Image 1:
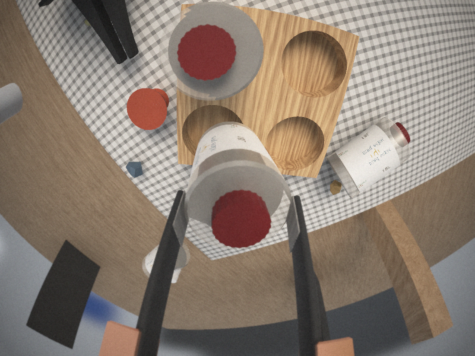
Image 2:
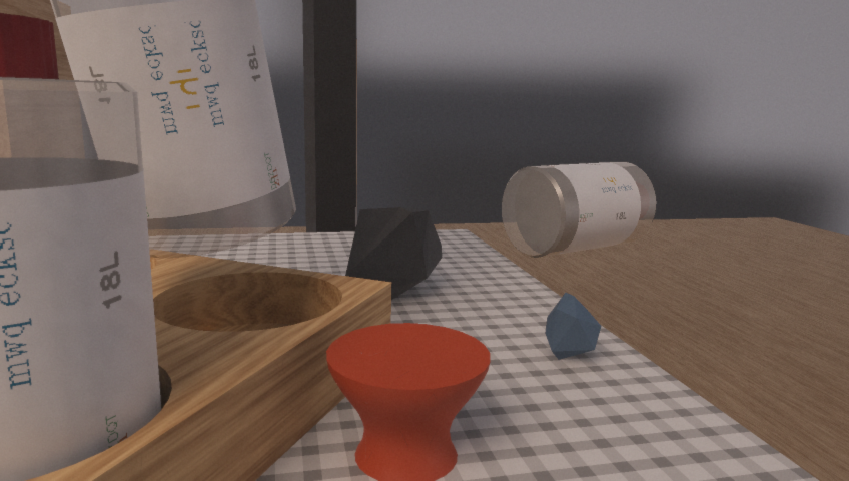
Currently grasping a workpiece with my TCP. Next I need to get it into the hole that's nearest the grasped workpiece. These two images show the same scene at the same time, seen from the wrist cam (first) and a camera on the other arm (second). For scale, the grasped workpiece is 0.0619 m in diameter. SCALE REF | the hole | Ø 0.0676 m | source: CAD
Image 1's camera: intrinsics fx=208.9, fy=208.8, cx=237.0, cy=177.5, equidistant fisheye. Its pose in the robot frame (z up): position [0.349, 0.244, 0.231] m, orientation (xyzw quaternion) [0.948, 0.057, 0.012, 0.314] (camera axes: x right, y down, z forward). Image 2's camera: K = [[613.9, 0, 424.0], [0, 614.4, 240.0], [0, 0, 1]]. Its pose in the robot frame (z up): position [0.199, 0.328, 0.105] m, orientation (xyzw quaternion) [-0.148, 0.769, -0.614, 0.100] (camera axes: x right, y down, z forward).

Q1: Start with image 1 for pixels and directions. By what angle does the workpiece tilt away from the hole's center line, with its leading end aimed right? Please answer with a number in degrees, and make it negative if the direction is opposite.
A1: -4
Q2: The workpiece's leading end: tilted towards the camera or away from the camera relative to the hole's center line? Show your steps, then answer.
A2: Leading end at (229, 152)
50 mm back along its center line: (233, 175)
If it were straight, that would be at (226, 184)
The difference has a component of 9.3 px towards the camera
At about 1.05 px/mm, that's 9.3 / 1.05 = 8.9 mm
Its back end leans asin(8.9 / 50) = 10° that way, so its leading end points away from the camera
Answer: Away
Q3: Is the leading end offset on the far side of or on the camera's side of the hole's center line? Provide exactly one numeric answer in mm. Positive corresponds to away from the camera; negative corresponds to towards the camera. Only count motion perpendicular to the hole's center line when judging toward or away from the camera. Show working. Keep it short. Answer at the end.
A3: Image 1: leading end at (229, 152), hole at (213, 135)
Image 2: leading end at (214, 227), hole at (249, 297)
Let g be the gap along the axis, d the offset away from image 1's camera, and s the offset to the right in image 1
s ≈ 18.7 mm
In image 1 it looks 11.9 mm out along the axis: 0.44 g + 0.9 d - 0.09 s = 11.9
In image 2 it looks 26.8 mm out along the axis: 0.95 g + 0.23 d + 0.2 s = 26.8
Solving: g = 23.4 mm, d = 3.7 mm
Answer: +3.7
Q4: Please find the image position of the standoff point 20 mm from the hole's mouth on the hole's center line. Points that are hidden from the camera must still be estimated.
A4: (210, 144)
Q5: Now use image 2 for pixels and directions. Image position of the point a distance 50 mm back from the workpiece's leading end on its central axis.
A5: (181, 92)
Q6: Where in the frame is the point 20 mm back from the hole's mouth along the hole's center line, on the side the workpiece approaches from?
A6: (247, 244)
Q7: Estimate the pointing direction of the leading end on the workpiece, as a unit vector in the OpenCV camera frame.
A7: [0.11, 0.93, 0.35]
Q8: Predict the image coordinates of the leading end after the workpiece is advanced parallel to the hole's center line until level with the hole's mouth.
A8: (217, 287)
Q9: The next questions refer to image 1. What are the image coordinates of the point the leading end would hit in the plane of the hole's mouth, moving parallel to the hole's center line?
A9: (230, 141)
